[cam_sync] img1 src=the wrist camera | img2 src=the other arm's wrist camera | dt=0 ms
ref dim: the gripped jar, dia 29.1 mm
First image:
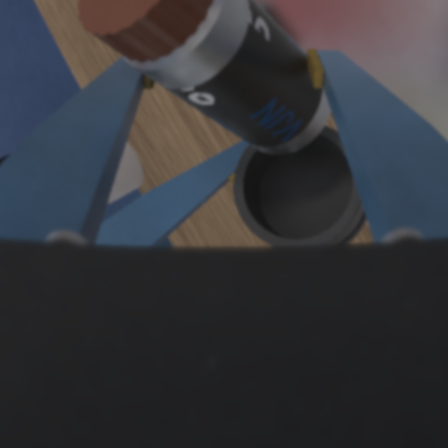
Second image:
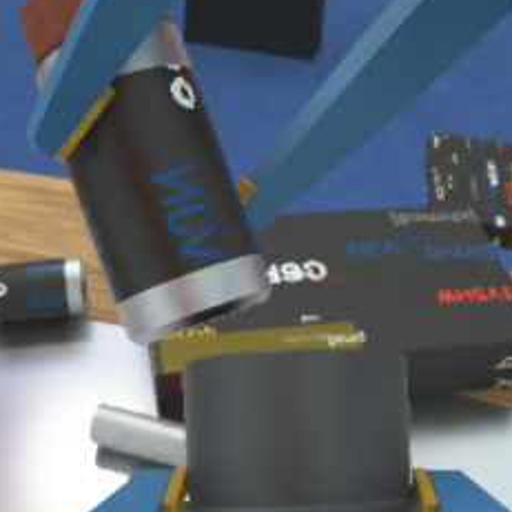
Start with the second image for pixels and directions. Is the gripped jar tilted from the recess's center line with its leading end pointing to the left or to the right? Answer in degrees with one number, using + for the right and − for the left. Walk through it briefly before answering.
Leading end at (203, 323)
50 mm back along its center line: (117, 85)
If it were straight, that would be at (197, 81)
The difference has a component of 76.3 px to the left
At about 5.08 px/mm, that's 76.3 / 5.08 = 15.0 mm
Its tail end leans asin(15.0 / 50) = 17° that way, so its leading end points to the right
Answer: 17

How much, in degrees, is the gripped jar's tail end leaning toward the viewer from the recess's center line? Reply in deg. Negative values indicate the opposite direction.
8

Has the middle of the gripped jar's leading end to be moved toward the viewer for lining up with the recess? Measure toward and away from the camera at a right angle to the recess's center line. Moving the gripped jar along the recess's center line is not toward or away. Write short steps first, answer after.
The second image: leading end at (203, 323), recess at (294, 360)
The first image: leading end at (288, 109), recess at (297, 183)
Let g be the gap along the axis, d the offset away from the second image's camera, and s the offset to the right in the second image
s ≈ -16.2 mm
In the second image it looks 7.8 mm out along the axis: 1.0 g - 0.09 d = 7.8
In the first image it looks -14.0 mm across the axis (down is positive): -1.0 d + 0.09 s = -14.0
Solving: g = 8.9 mm, d = 12.5 mm
Answer: Yes
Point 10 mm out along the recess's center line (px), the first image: (291, 178)
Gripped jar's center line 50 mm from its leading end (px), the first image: (186, 24)
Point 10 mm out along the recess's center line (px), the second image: (292, 304)
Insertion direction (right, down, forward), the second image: [0.04, 1.00, 0.02]
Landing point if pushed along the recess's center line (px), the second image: (205, 369)
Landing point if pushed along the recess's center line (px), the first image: (293, 117)

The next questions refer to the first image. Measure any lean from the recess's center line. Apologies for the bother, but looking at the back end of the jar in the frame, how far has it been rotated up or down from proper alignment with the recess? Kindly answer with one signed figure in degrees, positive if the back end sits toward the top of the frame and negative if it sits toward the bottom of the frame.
+9°

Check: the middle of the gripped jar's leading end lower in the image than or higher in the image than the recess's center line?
Higher

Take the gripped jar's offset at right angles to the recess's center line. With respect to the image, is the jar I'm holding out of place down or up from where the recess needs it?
up
